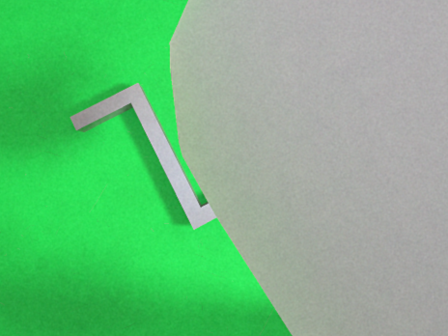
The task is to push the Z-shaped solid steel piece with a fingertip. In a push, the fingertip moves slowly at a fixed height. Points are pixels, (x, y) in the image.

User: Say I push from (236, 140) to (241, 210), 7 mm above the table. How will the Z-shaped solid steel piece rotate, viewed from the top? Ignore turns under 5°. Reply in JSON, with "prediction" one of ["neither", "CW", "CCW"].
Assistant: {"prediction": "CW"}

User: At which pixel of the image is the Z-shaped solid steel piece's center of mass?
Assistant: (166, 154)

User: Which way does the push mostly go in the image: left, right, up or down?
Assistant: down
